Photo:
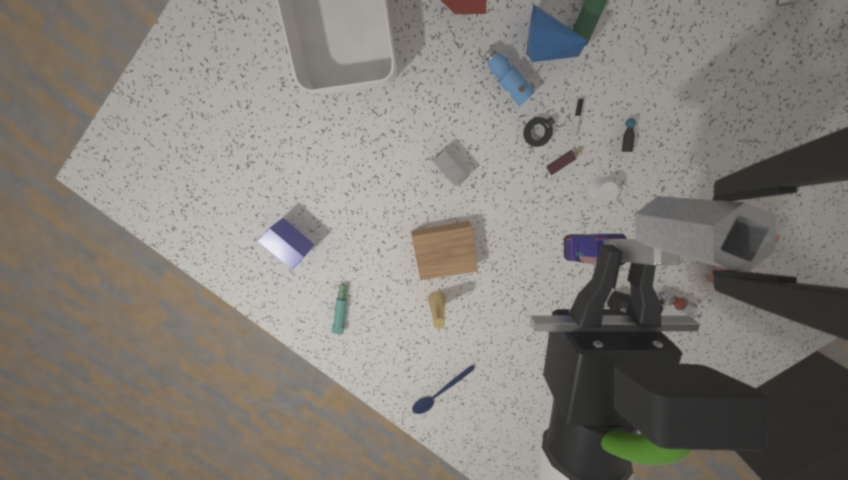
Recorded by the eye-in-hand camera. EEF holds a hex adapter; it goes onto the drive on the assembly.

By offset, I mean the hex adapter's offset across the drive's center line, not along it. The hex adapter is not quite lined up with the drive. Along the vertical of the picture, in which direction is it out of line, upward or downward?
Upward
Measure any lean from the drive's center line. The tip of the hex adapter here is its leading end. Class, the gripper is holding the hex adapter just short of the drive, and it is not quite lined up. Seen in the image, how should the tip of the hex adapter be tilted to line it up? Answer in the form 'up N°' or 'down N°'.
down 10°
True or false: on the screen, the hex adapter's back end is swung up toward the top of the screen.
False
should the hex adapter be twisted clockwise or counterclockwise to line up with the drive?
counterclockwise
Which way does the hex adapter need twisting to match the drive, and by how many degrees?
Counterclockwise, 21°
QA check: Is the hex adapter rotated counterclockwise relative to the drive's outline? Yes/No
No
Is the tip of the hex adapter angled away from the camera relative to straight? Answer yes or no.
no
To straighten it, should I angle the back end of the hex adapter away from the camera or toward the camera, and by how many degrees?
Toward the camera, 2 degrees
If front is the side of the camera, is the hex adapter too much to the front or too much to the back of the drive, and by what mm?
Too much to the front, 7.3 mm.
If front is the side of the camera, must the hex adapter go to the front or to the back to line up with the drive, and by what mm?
To the back, 7.3 mm.
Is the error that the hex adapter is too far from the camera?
No
